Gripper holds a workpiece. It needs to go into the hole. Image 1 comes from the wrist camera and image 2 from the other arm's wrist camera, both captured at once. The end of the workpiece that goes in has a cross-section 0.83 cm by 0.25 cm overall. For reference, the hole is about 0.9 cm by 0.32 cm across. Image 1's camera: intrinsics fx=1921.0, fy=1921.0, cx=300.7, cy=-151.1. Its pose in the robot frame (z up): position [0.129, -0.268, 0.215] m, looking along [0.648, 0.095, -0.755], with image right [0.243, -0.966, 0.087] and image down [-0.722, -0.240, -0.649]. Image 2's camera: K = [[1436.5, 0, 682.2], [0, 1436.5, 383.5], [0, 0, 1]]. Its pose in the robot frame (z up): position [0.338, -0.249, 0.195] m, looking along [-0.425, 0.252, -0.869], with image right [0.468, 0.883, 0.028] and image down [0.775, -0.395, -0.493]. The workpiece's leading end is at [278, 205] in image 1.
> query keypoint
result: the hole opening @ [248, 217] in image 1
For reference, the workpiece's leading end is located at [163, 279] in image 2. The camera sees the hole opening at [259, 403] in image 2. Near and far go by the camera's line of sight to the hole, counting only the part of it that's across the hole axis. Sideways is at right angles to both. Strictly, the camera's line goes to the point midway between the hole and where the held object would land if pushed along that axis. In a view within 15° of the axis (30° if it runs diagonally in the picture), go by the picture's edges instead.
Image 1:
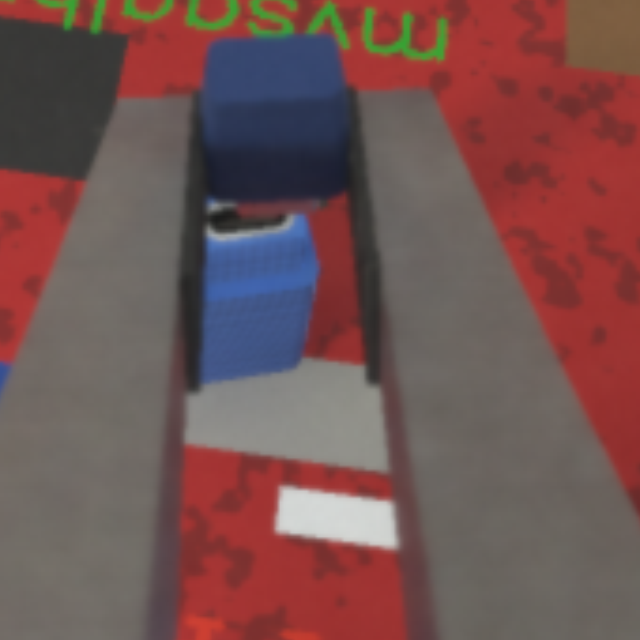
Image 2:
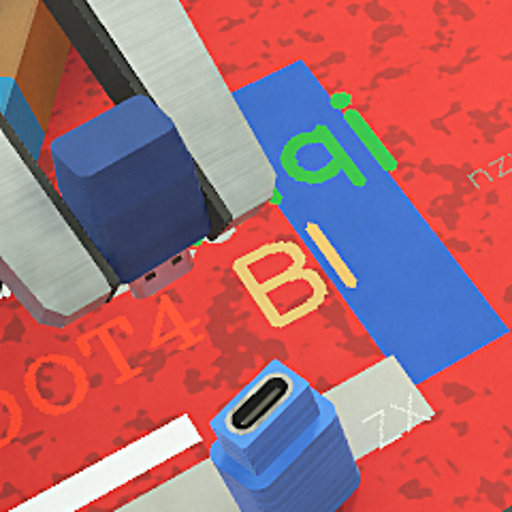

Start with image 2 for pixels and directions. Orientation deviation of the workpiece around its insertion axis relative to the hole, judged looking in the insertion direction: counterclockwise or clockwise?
clockwise
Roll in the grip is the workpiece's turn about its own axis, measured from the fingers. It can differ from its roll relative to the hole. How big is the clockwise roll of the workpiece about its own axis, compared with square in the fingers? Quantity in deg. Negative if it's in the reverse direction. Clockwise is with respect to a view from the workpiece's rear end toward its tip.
-2
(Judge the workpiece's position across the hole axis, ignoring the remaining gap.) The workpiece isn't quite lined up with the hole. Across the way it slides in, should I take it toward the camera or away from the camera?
toward
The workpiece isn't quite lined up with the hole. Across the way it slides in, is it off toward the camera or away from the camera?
away
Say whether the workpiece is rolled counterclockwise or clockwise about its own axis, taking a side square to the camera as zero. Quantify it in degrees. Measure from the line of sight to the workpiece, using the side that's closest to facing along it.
counterclockwise, 20°
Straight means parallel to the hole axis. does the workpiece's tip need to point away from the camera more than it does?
yes
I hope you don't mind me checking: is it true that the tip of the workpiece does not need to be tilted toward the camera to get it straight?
Yes
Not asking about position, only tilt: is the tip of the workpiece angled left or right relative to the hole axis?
left
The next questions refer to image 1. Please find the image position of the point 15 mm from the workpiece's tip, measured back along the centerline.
[275, 125]
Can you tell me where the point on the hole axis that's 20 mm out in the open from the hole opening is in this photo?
[261, 118]
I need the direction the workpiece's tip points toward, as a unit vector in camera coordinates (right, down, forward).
[0.01, 0.64, 0.77]
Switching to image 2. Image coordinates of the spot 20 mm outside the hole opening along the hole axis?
[221, 322]
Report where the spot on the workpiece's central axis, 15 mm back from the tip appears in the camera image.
[134, 196]
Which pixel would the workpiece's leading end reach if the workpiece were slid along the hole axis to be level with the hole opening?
[206, 362]
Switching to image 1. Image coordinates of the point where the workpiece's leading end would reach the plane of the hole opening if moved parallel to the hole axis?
[263, 300]
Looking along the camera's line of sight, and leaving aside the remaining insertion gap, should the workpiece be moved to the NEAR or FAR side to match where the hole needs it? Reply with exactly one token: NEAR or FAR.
FAR
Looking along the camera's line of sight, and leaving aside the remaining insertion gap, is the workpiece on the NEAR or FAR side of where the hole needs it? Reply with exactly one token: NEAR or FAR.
NEAR
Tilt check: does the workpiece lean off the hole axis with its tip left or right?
right
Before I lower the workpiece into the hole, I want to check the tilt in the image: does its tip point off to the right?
Yes
